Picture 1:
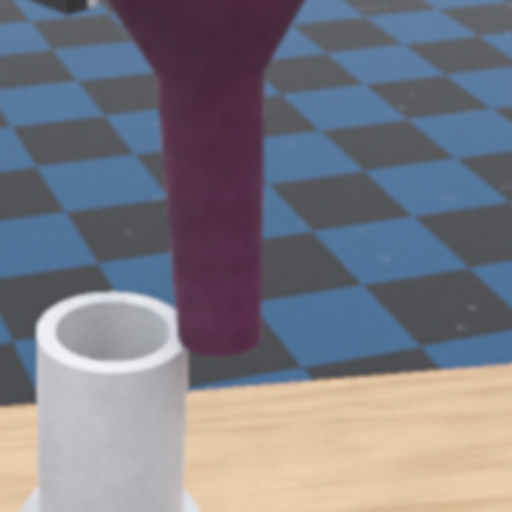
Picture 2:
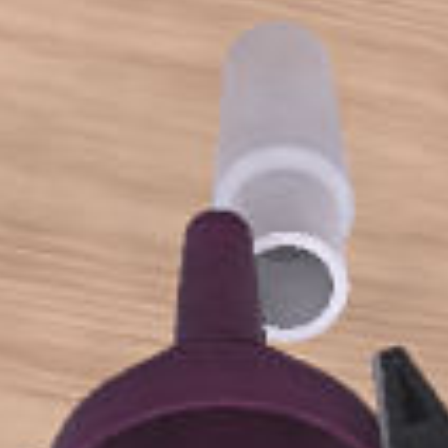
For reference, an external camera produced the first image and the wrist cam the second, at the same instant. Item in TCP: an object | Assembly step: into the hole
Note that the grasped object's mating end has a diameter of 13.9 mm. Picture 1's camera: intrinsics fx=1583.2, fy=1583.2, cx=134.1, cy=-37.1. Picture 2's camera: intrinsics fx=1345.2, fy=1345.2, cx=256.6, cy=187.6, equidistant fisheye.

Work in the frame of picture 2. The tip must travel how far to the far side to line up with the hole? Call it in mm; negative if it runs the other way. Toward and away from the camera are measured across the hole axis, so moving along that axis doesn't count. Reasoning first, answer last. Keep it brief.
Picture 2: tip at (217, 238), hole at (286, 287)
Picture 1: tip at (219, 336), hole at (112, 330)
Let g be the gap along the axis, d the offset away from picture 2's camera, and s the offset to the right in picture 2
s ≈ -11.3 mm
In picture 2 it looks -8.4 mm out along the axis: 0.46 g + 0.89 d + 0.05 s = -8.4
In picture 1 it looks -0.6 mm out along the axis: 0.86 g + 0.48 d - 0.18 s = -0.6
Solving: g = 2.6 mm, d = -10.1 mm
Answer: +10.1
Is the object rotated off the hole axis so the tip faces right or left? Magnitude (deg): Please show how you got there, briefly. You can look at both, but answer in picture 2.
Tip at (217, 238)
50 mm back along its center line: (221, 428)
If it were straight, that would be at (207, 404)
The difference has a component of 13.4 px right
At about 7.72 px/mm, that's 13.4 / 7.72 = 1.7 mm
Its back end leans asin(1.7 / 50) = 2° that way, so its tip points left
Answer: Left, 2°
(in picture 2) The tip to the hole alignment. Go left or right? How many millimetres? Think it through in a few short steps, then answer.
Tip at (217, 238), hole at (286, 287)
Gap along the axis ≈ 2.8 mm
Pushed straight in, it lands at (218, 231)
Its miss has a component of 68.4 px left
Scale that way ≈ 6.05 px/mm
Offset = 68.4 / 6.05 = 11.3 mm
Answer: Right, 11.3 mm
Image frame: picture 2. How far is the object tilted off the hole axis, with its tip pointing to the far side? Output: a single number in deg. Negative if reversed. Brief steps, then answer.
If it were straight, the object would be seen about 25° from end-on
It's seen about 30° from end-on
Its back end leans 30 - 25 = 5° to the far side, so its tip points to the near side
Answer: -5
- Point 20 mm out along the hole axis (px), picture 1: (114, 197)
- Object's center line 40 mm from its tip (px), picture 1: (209, 47)
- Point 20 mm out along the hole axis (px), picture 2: (288, 347)
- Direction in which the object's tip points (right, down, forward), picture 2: [-0.03, -0.46, 0.89]
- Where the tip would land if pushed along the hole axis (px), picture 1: (218, 354)
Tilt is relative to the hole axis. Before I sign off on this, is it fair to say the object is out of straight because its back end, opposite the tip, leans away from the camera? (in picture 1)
Yes
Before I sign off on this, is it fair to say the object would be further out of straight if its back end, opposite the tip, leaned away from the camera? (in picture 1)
Yes
